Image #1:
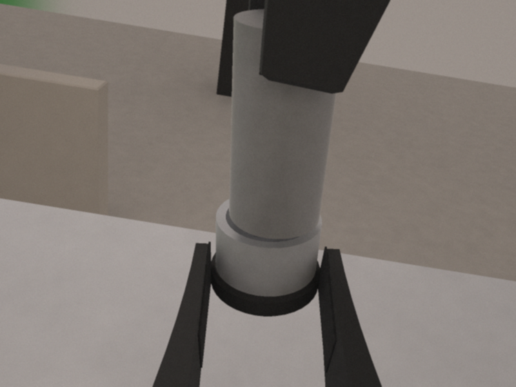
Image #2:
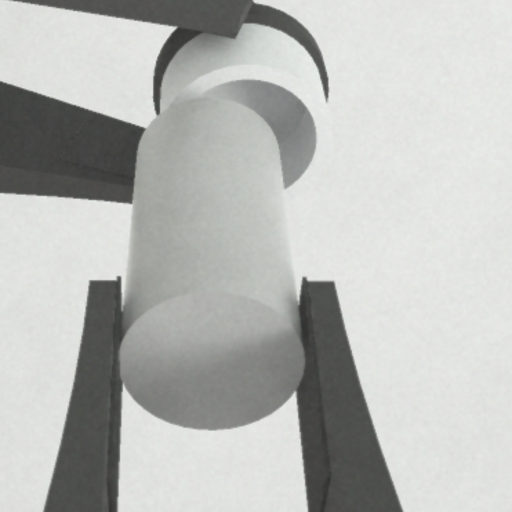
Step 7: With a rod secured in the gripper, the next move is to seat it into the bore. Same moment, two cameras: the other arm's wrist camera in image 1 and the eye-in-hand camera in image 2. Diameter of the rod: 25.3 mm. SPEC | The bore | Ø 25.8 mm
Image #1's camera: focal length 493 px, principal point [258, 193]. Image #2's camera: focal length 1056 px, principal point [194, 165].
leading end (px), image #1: [274, 212]
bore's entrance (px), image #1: [269, 216]
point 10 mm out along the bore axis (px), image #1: [271, 187]
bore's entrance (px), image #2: [245, 142]
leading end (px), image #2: [208, 160]
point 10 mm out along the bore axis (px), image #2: [249, 172]
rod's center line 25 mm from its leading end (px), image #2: [209, 245]
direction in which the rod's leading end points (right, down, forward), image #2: [0.00, -0.54, 0.84]
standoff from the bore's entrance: 0.58 cm
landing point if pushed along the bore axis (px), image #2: [207, 143]
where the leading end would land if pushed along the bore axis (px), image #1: [272, 229]

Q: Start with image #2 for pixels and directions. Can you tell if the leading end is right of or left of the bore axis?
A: left

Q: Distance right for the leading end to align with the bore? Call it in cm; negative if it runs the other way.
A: 0.69
